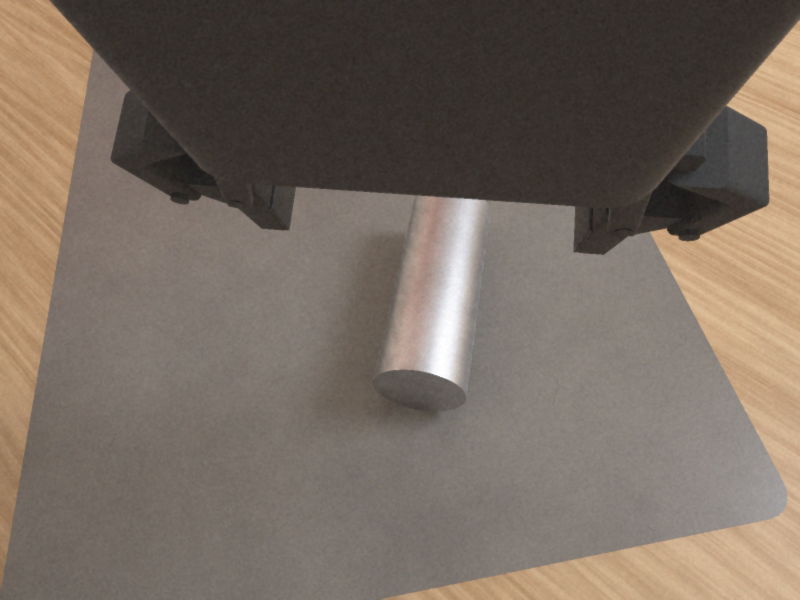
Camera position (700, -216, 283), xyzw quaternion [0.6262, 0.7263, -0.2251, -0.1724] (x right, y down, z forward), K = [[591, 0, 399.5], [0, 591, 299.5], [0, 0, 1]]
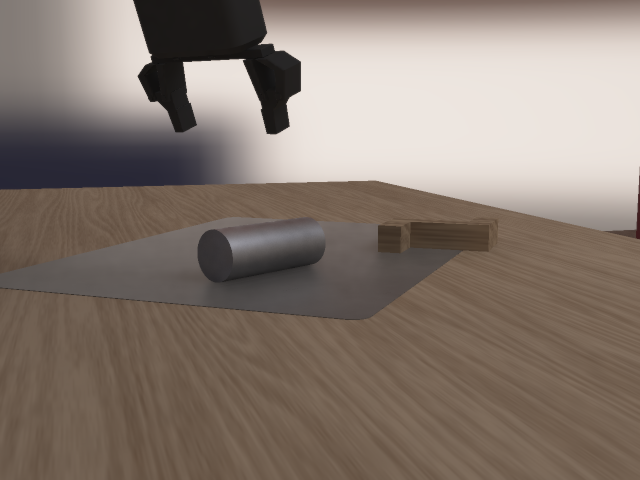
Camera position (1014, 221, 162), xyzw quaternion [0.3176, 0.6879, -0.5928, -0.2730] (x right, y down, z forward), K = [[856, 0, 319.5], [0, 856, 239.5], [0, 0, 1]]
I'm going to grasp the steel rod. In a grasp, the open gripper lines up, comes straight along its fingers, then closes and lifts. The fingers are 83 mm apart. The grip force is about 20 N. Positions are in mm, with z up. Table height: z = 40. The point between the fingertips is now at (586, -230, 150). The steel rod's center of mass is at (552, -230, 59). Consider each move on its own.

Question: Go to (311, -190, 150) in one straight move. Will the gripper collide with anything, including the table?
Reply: No

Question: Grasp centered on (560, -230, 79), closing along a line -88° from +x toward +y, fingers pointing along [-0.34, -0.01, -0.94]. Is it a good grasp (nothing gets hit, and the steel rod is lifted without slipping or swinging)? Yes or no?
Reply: No

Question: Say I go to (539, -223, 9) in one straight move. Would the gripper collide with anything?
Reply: Yes.

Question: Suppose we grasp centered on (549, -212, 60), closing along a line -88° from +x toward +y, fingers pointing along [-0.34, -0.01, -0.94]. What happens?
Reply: It's held firmly, and lifts cleanly.

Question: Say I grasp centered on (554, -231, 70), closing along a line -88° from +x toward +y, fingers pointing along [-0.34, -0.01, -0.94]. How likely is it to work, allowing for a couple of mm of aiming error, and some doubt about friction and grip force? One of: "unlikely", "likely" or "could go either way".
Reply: could go either way

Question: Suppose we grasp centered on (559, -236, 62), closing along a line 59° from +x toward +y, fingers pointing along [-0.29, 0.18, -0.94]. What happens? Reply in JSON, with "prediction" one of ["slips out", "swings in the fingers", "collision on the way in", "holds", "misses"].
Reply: {"prediction": "slips out"}

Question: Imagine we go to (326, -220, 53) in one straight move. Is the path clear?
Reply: No

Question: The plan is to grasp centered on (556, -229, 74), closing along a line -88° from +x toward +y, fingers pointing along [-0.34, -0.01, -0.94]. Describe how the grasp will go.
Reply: It slips out of the fingers as they lift.

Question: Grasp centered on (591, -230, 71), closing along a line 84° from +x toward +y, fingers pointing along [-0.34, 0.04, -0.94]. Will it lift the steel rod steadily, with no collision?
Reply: No.

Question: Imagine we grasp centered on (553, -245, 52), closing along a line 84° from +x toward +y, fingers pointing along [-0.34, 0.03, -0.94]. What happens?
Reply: It's held firmly, and lifts cleanly.

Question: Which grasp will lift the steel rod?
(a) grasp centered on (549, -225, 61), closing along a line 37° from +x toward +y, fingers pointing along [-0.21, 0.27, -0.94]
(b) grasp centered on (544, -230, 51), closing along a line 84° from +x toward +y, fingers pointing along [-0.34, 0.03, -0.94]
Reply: (b)

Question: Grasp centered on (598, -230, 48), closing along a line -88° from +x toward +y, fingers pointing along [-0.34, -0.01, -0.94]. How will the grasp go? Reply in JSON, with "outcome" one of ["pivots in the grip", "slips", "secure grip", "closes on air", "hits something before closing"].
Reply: {"outcome": "pivots in the grip"}

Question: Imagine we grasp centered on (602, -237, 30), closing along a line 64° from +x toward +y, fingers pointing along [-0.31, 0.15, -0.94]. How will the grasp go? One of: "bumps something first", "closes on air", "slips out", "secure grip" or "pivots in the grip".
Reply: bumps something first
